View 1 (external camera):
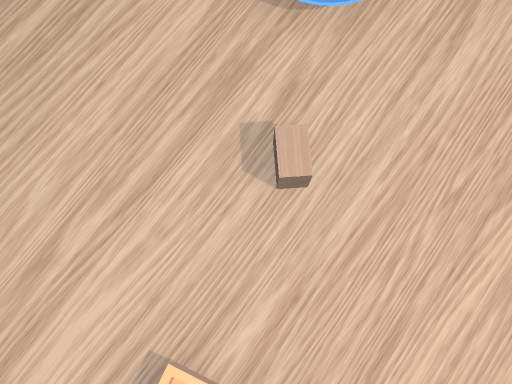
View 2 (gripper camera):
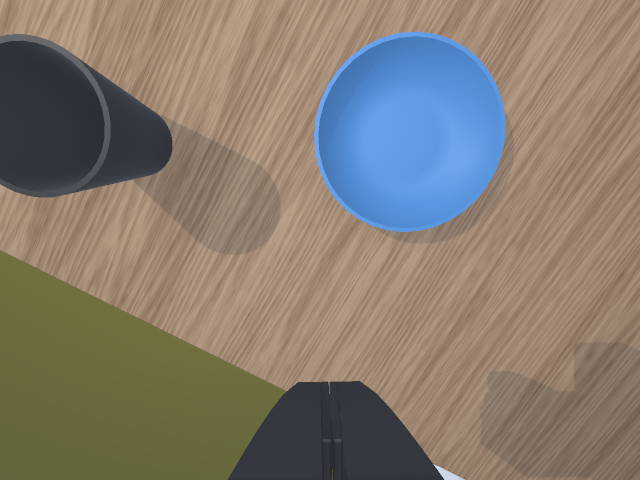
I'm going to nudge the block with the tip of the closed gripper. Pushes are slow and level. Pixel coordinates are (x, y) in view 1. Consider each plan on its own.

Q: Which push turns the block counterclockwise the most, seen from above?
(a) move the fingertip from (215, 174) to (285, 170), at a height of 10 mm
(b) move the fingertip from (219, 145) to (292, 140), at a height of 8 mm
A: (a)

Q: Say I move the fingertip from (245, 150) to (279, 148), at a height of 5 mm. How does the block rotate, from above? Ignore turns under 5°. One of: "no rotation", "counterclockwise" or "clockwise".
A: clockwise

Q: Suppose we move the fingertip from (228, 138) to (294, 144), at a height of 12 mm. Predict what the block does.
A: It slides, and turns clockwise by about 65° (seen from above).

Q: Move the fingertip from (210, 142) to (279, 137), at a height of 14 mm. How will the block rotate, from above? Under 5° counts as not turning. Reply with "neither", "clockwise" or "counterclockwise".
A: clockwise

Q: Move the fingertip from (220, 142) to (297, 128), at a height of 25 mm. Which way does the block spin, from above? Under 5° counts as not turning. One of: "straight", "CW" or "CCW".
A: CW

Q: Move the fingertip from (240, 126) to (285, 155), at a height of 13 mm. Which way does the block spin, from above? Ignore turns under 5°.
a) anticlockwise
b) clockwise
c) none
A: b
